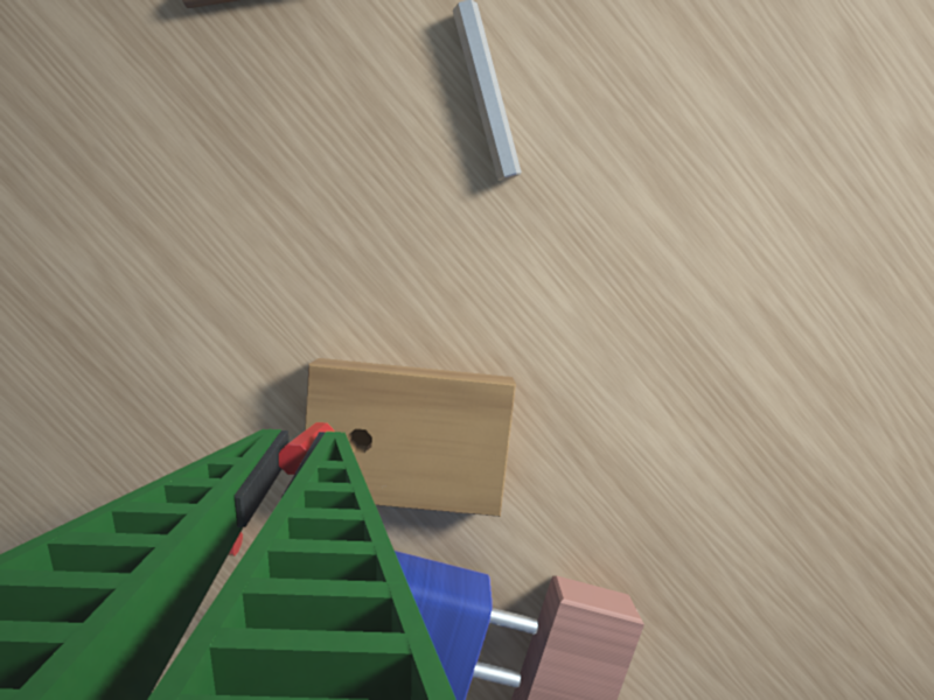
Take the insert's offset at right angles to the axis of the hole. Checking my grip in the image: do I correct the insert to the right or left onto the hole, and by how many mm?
Right, 8.0 mm
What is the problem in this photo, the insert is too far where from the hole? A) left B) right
A
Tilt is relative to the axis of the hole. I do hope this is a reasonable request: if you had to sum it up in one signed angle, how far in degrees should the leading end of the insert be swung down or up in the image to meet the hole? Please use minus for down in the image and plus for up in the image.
+5°
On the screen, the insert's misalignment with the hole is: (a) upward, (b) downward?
(a) upward
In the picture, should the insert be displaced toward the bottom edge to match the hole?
Yes
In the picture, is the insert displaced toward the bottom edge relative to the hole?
No
